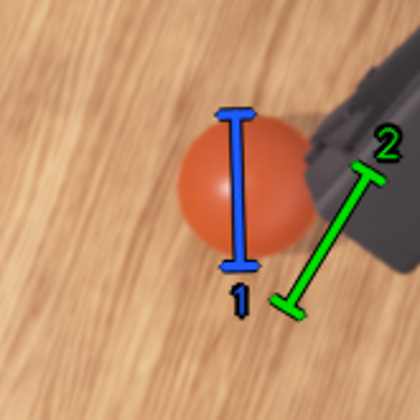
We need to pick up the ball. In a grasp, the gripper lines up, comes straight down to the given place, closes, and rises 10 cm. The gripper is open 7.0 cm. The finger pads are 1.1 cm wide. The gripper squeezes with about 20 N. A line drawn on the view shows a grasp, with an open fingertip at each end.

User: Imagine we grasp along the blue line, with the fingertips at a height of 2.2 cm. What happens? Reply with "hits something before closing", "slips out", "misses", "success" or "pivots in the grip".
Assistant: success
